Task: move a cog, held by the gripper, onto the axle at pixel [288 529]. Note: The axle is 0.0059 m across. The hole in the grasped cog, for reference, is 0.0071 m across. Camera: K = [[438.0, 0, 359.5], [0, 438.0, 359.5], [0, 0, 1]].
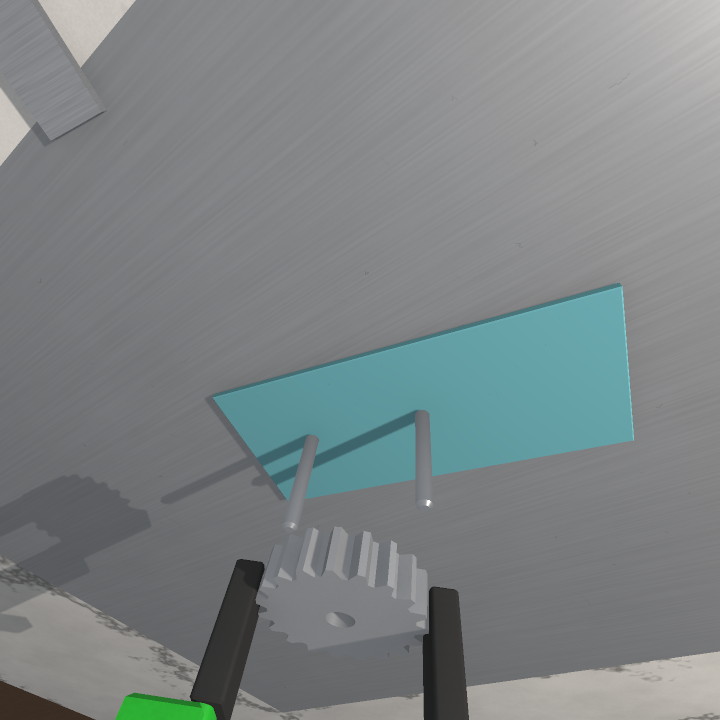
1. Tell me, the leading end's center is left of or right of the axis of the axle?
right

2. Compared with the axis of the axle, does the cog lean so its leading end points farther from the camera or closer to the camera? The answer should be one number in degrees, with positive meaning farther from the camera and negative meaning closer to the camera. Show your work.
Leading end at (347, 576)
10 mm back along its center line: (340, 618)
If it were straight, that would be at (341, 618)
The difference has a component of 0.2 px closer to the camera
At about 2.04 px/mm, that's 0.2 / 2.04 = 0.1 mm
Its rear end leans asin(0.1 / 10) = 1° that way, so its leading end points farther from the camera
Answer: +1

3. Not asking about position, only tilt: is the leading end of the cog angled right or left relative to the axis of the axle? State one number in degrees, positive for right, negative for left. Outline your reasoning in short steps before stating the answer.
Leading end at (347, 576)
10 mm back along its center line: (340, 618)
If it were straight, that would be at (341, 618)
The difference has a component of 1.5 px left
At about 4.28 px/mm, that's 1.5 / 4.28 = 0.4 mm
Its rear end leans asin(0.4 / 10) = 2° that way, so its leading end points right
Answer: +2

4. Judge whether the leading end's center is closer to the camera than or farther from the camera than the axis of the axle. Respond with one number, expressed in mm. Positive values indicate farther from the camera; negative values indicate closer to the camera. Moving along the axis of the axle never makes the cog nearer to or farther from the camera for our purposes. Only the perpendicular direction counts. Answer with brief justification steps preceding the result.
Leading end at (347, 576), axle at (288, 529)
Gap along the axis ≈ 34.5 mm
Pushed straight on, it lands at (360, 470)
Its miss has a component of 71.6 px closer to the camera
Scale that way ≈ 1.81 px/mm
Offset = 71.6 / 1.81 = 39.6 mm
Answer: -39.6
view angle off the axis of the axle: 58°
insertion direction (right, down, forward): [0.10, -0.57, 0.81]
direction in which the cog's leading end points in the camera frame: [0.13, -0.56, 0.82]
